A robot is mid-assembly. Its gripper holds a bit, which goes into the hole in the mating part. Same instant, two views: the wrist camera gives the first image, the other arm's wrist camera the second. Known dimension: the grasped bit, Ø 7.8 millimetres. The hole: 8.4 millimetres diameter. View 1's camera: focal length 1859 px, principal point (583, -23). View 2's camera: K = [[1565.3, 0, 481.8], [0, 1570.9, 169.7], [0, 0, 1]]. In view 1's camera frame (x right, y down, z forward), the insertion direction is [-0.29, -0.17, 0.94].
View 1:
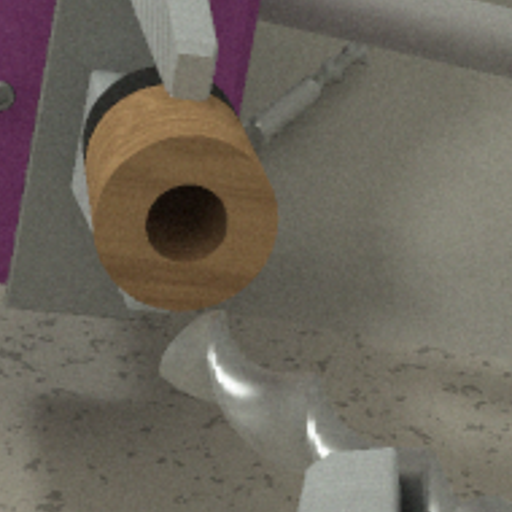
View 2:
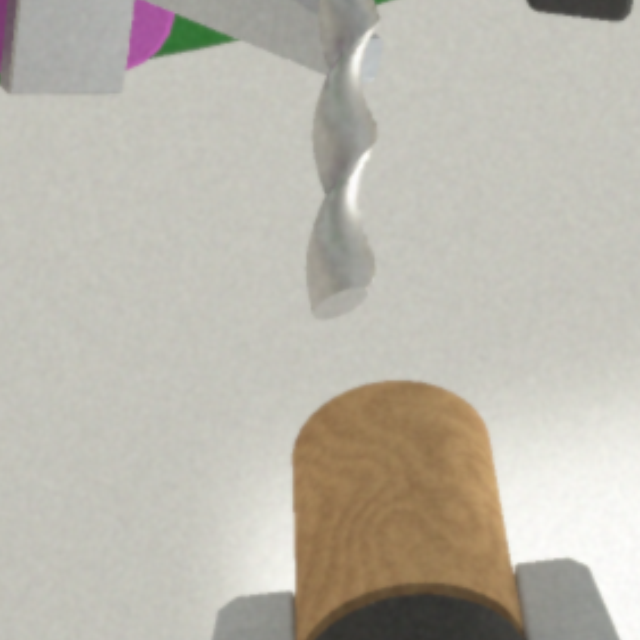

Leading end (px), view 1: (192, 344)
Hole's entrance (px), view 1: (187, 223)
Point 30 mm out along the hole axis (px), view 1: (216, 322)
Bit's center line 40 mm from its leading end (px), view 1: (399, 493)
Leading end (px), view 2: (340, 304)
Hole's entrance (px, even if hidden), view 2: (392, 456)
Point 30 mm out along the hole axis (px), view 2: (373, 265)
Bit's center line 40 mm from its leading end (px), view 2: (348, 39)
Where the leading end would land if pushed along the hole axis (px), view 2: (351, 468)
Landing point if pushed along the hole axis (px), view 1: (170, 259)
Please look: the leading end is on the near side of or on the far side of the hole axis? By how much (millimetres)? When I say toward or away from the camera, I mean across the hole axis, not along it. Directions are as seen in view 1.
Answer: Far side, 3 mm
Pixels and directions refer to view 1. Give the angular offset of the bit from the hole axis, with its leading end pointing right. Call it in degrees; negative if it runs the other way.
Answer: -16.9
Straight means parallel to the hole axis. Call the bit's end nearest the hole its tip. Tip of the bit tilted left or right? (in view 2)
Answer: Left
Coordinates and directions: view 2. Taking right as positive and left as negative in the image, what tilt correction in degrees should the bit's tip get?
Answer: 5.0°
